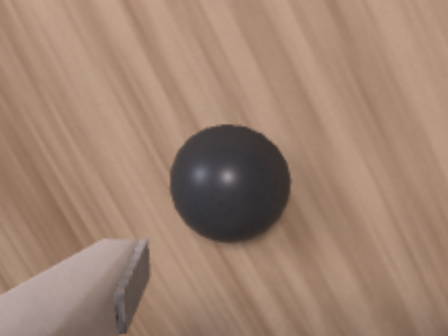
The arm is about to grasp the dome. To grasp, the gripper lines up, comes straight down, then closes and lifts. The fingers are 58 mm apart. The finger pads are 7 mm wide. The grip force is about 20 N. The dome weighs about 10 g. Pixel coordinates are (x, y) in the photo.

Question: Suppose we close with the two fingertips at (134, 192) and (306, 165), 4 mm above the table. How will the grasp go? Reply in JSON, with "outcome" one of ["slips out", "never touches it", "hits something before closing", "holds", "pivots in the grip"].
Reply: {"outcome": "holds"}
